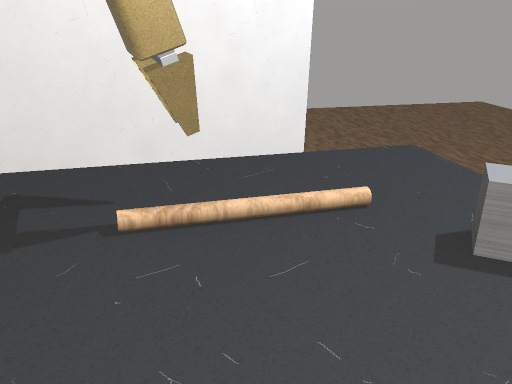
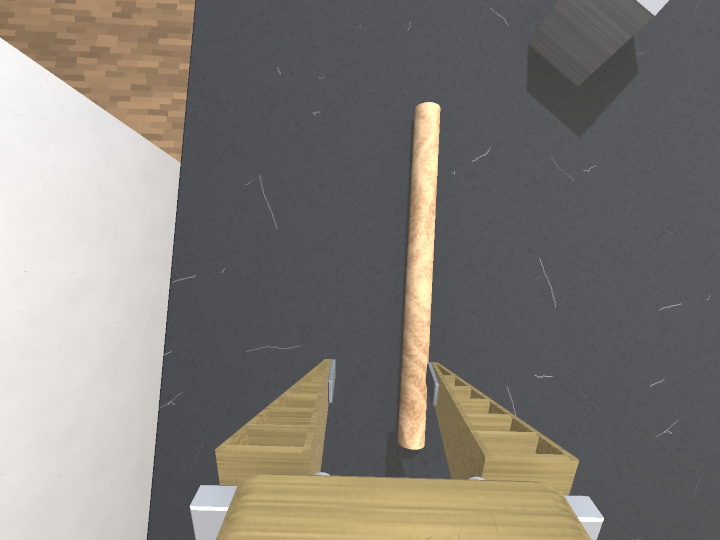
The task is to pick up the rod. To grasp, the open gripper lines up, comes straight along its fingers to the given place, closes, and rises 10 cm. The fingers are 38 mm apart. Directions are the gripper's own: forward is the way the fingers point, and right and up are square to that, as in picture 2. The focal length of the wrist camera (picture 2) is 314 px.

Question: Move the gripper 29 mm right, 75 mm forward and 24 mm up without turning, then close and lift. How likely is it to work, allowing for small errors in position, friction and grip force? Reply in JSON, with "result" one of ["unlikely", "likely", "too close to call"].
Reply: {"result": "likely"}

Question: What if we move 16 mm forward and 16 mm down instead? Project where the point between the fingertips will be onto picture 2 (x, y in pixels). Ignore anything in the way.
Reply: (377, 380)

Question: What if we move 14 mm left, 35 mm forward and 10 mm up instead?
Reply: (349, 312)

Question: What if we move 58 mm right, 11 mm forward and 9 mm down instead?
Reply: (504, 376)

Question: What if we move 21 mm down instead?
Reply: (378, 412)

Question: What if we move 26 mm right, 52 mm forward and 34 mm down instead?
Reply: (415, 368)

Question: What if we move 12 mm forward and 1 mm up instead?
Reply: (379, 354)

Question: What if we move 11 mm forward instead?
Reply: (379, 355)

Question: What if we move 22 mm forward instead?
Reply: (378, 343)
